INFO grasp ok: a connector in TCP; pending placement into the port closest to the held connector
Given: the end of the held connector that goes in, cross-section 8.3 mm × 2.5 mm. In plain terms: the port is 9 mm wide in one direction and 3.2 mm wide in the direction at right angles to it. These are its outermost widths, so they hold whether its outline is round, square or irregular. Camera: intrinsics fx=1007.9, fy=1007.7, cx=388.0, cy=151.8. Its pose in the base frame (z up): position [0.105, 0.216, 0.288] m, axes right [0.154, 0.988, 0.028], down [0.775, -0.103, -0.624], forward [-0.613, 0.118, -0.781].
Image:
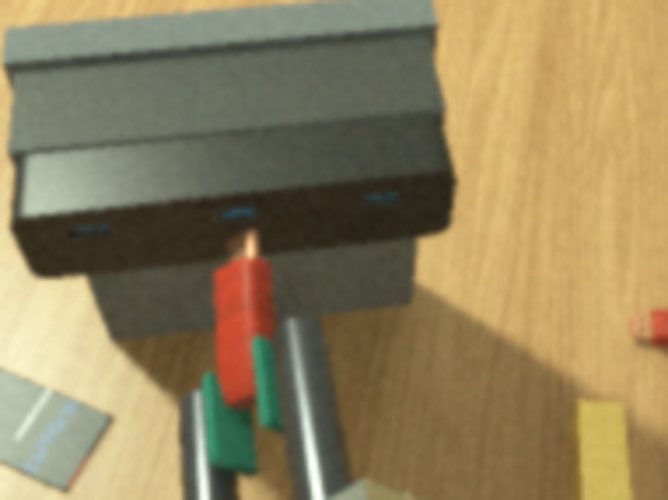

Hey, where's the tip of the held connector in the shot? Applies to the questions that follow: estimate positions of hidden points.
(241, 237)

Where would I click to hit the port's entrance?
(238, 215)

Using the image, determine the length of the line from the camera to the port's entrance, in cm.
21.2 cm

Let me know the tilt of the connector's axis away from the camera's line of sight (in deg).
64.6 degrees

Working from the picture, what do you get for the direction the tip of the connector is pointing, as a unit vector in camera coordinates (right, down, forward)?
[-0.11, -0.86, 0.49]

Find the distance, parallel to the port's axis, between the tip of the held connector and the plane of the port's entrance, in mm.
2.9 mm

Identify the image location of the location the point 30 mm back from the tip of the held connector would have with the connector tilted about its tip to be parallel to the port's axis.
(251, 367)

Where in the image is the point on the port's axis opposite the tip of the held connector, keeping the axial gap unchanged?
(239, 227)

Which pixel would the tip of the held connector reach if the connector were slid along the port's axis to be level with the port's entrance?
(240, 226)

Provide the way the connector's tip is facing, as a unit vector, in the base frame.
[-0.99, 0.04, 0.15]

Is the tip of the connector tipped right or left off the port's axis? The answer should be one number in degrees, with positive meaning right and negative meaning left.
1.7

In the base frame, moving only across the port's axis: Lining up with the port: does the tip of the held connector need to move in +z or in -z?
+z

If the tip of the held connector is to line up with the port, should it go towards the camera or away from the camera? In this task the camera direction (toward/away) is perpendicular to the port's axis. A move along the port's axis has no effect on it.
towards

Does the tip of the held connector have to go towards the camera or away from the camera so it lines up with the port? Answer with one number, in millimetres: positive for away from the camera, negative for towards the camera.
-3.8

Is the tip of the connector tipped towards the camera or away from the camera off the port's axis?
towards

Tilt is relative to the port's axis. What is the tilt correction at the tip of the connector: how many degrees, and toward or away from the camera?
8.8° away from the camera

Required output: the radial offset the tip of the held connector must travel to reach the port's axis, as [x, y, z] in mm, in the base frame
[0.0, 0.0, 3.8]

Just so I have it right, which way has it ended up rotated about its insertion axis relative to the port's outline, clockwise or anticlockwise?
Anticlockwise

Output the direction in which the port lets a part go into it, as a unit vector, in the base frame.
[-1.00, 0.00, 0.00]

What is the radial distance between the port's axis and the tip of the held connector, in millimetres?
3.8 mm
